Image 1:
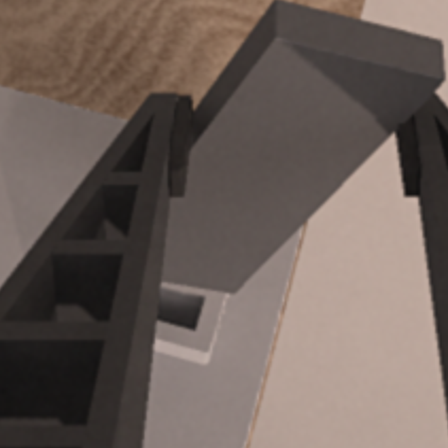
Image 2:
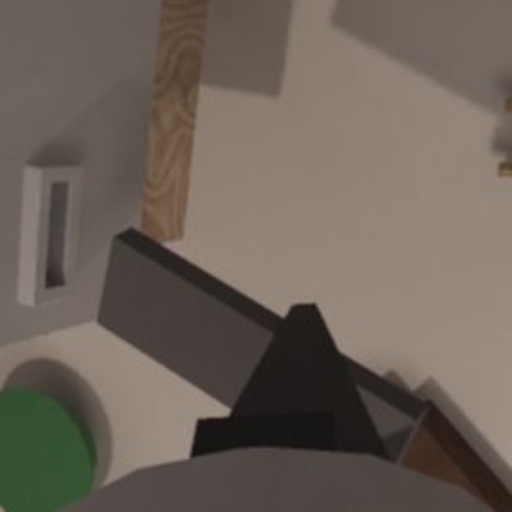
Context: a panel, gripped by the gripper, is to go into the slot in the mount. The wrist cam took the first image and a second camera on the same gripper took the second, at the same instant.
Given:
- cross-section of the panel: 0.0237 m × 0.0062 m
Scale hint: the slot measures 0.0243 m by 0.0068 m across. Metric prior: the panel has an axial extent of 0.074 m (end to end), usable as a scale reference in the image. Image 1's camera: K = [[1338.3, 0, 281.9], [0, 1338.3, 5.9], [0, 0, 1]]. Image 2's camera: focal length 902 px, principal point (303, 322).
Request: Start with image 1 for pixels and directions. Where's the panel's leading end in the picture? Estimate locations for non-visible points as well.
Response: (168, 266)
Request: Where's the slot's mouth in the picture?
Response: (134, 295)
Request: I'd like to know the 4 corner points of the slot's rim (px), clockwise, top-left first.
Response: (75, 260), (206, 296), (195, 331), (62, 294)
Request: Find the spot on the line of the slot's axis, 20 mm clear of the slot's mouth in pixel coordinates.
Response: (137, 246)
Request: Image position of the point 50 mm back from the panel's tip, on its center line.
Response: (287, 126)
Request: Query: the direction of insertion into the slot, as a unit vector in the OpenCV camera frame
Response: [-0.11, 0.58, 0.81]
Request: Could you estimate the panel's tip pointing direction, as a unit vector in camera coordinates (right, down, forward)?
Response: [-0.39, 0.53, 0.75]
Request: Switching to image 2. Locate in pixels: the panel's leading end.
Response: (113, 275)
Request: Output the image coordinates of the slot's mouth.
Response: (58, 235)
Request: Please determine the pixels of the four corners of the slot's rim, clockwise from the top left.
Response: (51, 182), (72, 180), (65, 284), (44, 289)
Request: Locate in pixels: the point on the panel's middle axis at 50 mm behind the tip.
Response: (302, 393)
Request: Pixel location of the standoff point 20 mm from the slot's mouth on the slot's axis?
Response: (129, 255)
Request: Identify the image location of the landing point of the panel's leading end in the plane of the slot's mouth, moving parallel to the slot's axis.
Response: (56, 259)
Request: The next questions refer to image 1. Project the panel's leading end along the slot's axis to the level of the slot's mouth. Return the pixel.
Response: (164, 304)
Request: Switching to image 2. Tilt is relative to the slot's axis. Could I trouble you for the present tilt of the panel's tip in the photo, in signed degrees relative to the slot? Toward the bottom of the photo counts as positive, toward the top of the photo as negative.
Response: -14°
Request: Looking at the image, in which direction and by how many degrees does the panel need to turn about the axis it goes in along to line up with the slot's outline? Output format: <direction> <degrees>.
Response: clockwise 14
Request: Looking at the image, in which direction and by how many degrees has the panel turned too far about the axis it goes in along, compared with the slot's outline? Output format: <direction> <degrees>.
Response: counterclockwise 14
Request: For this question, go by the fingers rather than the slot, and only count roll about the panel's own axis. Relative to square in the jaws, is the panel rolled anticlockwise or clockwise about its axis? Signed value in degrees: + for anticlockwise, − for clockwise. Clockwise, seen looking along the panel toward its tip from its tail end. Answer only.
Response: 0
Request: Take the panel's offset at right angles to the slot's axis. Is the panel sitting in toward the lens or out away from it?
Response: out
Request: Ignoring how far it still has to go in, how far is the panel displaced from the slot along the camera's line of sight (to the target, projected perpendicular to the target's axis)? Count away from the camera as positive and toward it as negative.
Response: +2 mm
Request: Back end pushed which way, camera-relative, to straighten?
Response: Toward the camera.
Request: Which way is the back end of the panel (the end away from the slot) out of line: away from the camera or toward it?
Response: Away from the camera
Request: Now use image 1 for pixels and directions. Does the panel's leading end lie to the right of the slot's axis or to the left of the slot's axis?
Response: right
